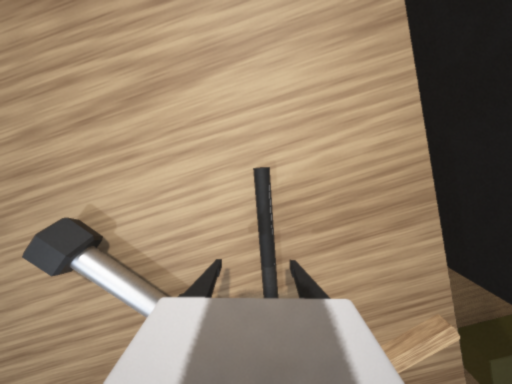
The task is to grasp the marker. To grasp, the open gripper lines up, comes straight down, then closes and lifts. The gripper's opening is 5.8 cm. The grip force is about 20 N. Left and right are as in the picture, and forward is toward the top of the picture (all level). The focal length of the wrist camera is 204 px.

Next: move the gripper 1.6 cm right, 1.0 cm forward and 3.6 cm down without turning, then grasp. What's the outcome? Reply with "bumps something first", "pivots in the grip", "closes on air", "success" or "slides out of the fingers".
success

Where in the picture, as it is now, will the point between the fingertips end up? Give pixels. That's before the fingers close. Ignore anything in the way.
[271, 235]

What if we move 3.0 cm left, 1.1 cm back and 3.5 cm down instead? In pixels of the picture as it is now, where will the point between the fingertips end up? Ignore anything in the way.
[227, 255]

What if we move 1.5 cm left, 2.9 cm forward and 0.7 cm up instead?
[237, 234]

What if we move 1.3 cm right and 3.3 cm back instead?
[270, 296]

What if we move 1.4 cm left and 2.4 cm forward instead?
[239, 237]

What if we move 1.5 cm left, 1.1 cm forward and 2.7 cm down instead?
[240, 238]

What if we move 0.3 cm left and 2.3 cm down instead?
[252, 250]

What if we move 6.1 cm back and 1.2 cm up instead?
[255, 334]

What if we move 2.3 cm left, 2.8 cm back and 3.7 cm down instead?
[234, 269]
